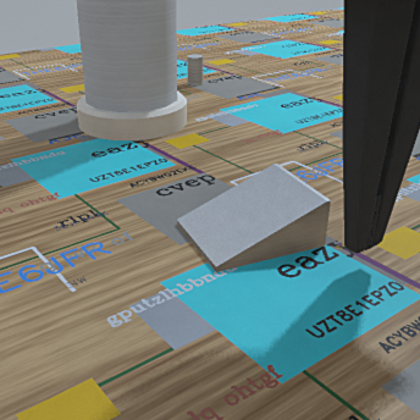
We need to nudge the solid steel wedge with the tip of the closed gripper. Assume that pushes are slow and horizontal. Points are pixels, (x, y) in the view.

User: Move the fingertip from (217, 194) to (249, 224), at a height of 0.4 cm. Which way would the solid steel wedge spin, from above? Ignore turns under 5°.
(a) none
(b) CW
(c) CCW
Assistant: c
